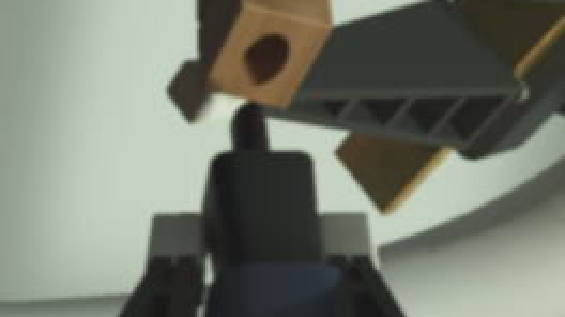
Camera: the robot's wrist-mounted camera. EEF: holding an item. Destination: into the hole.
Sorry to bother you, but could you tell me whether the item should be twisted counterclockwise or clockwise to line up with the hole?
Clockwise
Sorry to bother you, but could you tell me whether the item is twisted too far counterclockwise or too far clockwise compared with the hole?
Counterclockwise
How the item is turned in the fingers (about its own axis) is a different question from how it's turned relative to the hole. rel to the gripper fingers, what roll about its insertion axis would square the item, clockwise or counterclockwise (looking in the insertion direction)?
counterclockwise
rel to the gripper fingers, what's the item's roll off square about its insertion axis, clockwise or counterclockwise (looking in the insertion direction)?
clockwise
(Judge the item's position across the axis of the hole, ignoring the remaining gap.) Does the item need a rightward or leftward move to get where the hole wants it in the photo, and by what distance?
Rightward, 3.4 mm
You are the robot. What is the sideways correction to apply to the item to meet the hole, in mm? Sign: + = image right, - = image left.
+3.4 mm
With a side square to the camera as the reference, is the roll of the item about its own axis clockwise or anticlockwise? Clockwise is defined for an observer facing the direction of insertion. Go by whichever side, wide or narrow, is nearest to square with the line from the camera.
Clockwise
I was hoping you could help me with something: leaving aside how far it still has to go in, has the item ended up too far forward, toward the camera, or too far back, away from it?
back
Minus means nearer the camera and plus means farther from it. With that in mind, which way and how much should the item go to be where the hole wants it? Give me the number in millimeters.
-6.6 mm
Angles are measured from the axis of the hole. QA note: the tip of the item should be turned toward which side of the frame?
Right
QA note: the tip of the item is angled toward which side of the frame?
Left
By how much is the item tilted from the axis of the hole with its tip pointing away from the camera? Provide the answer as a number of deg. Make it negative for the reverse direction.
-1
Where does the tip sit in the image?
(247, 121)
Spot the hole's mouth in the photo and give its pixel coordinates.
(264, 60)
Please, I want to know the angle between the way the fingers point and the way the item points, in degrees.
24
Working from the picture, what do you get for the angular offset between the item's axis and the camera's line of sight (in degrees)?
51
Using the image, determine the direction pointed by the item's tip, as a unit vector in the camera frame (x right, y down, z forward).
[-0.12, -0.84, 0.53]
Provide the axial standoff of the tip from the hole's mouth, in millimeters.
6.9
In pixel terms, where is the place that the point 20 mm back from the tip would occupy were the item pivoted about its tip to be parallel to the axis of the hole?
(253, 221)
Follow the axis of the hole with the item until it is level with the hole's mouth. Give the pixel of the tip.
(245, 89)
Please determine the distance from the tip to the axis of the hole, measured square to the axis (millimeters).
7.4
